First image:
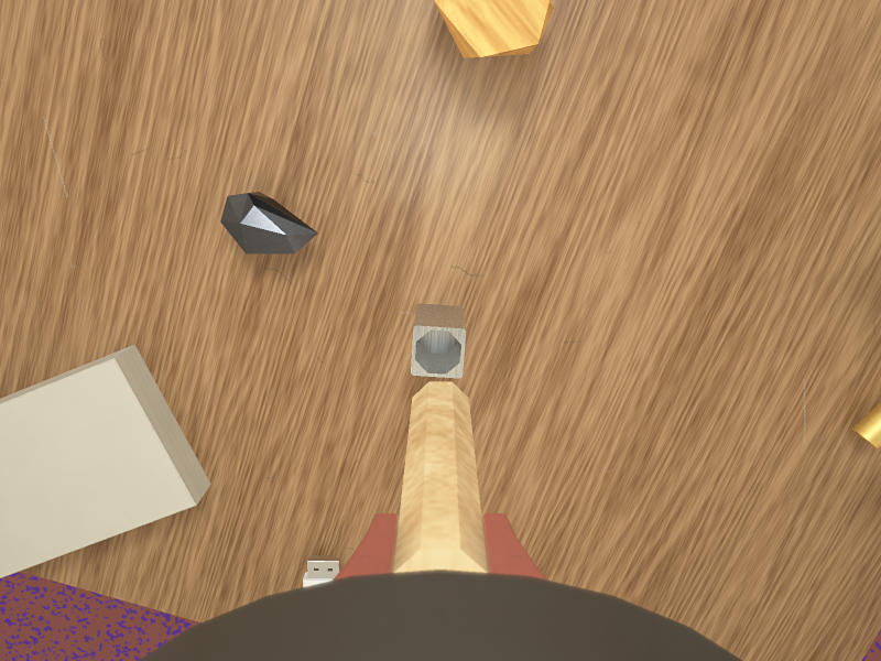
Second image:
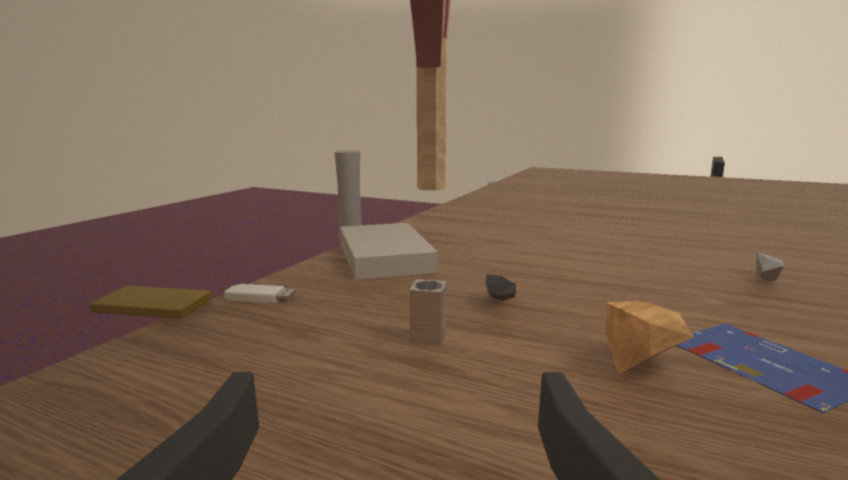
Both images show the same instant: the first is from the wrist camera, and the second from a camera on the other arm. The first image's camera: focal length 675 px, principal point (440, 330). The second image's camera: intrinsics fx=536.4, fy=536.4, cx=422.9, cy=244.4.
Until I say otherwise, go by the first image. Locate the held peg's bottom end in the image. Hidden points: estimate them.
(440, 408)

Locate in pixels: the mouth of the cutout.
(438, 352)

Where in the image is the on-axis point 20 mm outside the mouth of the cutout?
(438, 370)

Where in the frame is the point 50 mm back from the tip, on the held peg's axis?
(440, 501)

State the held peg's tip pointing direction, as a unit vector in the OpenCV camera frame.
[0.00, -0.27, 0.96]

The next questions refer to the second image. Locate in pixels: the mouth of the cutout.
(428, 285)

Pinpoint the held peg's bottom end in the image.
(431, 188)

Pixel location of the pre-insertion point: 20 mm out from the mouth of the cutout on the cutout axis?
(428, 253)

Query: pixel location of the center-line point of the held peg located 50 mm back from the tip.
(431, 96)

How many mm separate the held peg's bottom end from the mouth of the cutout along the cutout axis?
58.2 mm

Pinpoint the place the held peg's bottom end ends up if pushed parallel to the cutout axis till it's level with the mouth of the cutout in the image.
(431, 286)

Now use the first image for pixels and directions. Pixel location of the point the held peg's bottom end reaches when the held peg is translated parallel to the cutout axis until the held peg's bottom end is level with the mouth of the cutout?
(440, 346)

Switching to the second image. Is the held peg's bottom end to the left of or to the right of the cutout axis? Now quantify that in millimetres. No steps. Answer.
right, 1.9 mm

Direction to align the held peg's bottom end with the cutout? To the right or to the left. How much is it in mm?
left, 1.9 mm

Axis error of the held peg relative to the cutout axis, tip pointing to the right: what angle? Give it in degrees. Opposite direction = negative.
0

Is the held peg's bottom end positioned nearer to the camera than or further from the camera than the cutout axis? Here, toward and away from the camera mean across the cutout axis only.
nearer

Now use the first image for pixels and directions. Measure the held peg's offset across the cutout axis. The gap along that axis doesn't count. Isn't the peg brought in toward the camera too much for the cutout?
Yes

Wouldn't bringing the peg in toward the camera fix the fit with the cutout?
No
